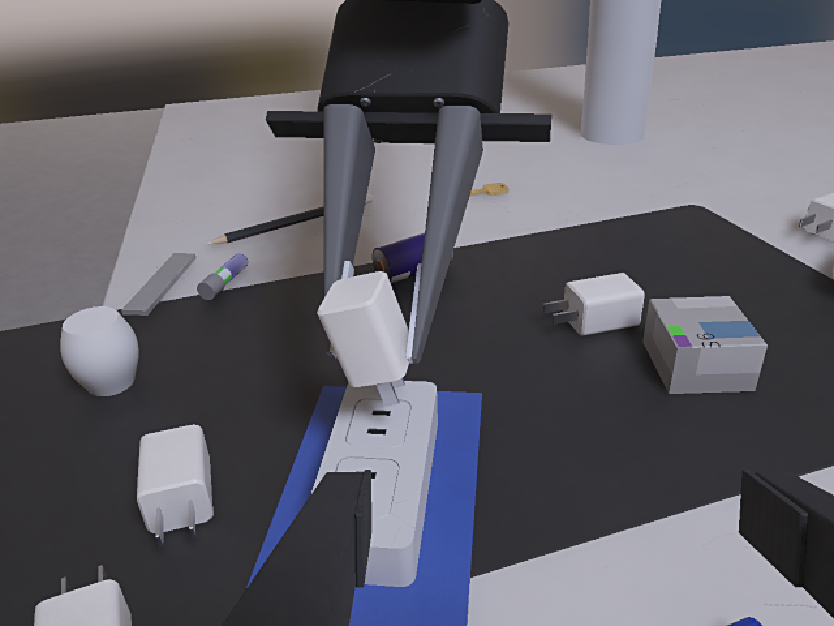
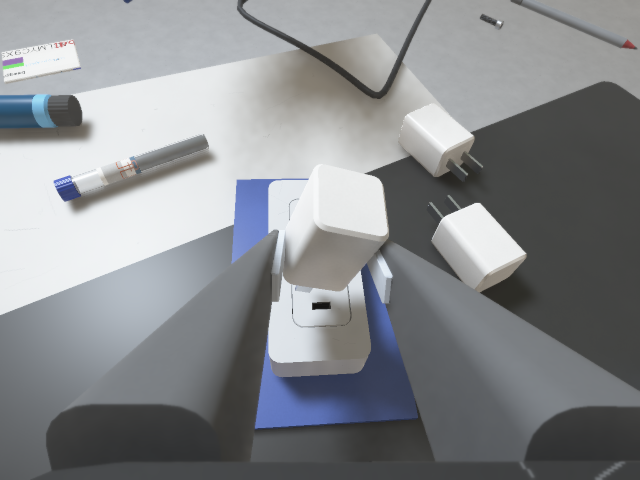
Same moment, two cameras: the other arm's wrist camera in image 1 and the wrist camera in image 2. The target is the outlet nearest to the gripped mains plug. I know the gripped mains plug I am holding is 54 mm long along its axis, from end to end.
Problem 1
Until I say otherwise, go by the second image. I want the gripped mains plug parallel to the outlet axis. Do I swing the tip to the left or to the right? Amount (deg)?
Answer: Right, 16°
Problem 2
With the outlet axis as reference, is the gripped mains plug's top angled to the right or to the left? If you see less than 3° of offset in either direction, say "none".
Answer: Right
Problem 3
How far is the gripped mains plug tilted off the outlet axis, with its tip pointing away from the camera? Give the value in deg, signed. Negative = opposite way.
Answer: -1
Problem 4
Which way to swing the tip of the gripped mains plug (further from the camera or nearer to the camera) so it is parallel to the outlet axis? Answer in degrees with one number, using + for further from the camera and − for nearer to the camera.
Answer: 1
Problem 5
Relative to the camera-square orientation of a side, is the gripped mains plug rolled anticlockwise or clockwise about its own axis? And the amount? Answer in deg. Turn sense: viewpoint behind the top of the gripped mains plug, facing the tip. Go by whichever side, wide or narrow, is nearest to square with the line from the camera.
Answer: Anticlockwise, 27°
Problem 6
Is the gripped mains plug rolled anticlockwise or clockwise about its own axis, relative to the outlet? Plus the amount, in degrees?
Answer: Clockwise, 4°
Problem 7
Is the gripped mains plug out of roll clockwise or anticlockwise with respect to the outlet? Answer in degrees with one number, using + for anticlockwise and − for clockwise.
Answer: -4
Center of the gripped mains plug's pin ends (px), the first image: (395, 395)
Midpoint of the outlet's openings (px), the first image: (379, 422)
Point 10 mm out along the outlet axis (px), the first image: (377, 404)
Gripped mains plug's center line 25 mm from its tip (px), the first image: (376, 349)
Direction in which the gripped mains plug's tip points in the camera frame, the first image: [0.31, 0.83, 0.46]
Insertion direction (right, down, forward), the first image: [0.04, 0.85, 0.52]
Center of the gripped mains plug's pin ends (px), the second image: (302, 277)
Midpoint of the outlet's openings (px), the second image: (320, 292)
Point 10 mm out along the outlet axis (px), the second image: (321, 282)
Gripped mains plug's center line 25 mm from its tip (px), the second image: (322, 246)
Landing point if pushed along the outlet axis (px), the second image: (301, 293)
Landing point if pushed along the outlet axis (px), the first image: (397, 423)
